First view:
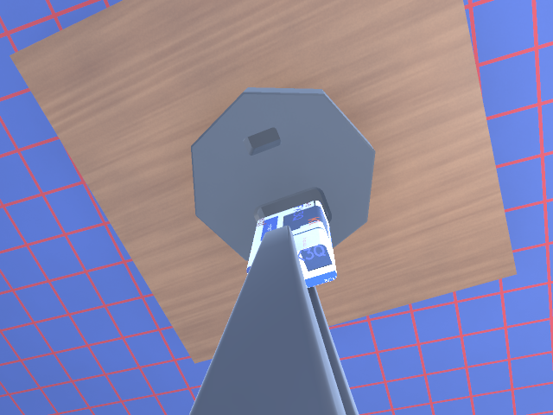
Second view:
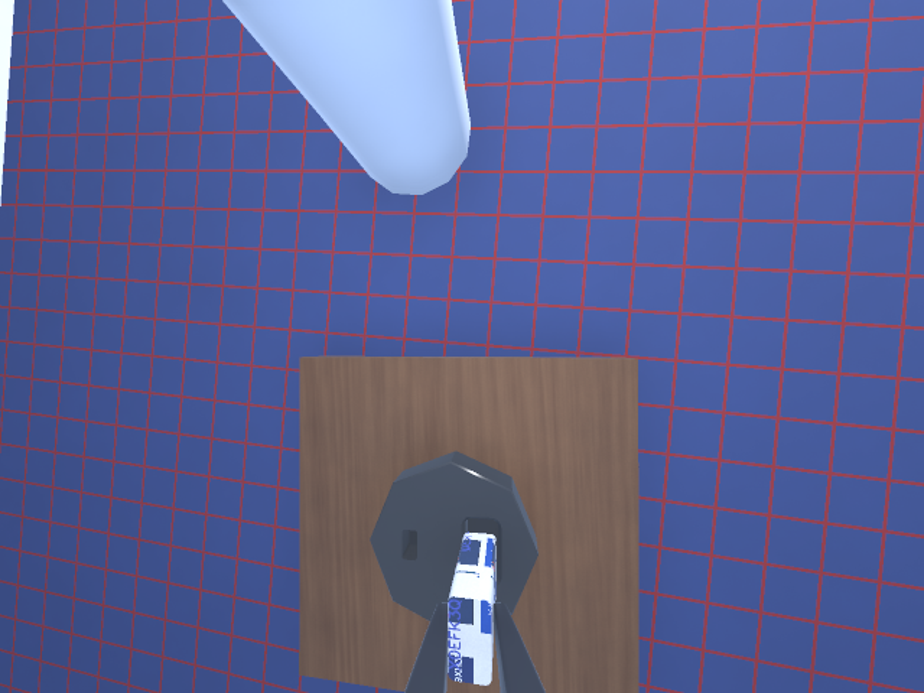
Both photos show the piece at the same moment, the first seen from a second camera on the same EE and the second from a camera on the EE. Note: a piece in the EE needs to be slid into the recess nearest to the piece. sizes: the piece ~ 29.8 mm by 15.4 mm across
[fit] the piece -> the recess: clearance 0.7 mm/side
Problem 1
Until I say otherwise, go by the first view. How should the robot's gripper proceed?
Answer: It's lined up and straight, so push it straight in.
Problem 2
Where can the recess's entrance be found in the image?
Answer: (292, 215)
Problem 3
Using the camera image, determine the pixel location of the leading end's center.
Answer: (293, 224)
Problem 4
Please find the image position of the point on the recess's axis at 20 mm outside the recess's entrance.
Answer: (291, 234)
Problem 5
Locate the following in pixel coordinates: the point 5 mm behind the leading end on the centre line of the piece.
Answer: (293, 229)
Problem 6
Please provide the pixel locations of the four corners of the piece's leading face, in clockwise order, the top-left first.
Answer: (255, 220), (319, 198), (330, 229), (268, 249)
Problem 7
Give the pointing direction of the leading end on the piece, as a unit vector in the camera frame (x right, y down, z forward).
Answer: [0.05, -0.39, 0.92]
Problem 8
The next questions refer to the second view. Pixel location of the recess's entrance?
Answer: (481, 551)
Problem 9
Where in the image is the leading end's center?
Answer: (479, 564)
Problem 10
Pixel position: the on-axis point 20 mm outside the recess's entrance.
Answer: (477, 579)
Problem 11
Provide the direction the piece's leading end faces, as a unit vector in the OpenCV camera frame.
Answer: [0.14, 0.00, 0.99]
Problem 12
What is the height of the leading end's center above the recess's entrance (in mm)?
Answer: 10.5
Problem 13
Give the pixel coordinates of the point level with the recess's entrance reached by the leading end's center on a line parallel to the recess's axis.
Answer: (481, 550)
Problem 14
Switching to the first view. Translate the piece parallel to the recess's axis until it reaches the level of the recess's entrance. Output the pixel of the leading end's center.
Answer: (293, 215)
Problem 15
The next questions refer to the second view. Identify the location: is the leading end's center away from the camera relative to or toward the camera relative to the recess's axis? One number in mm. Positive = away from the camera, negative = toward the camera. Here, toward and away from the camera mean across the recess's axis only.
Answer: -0.4
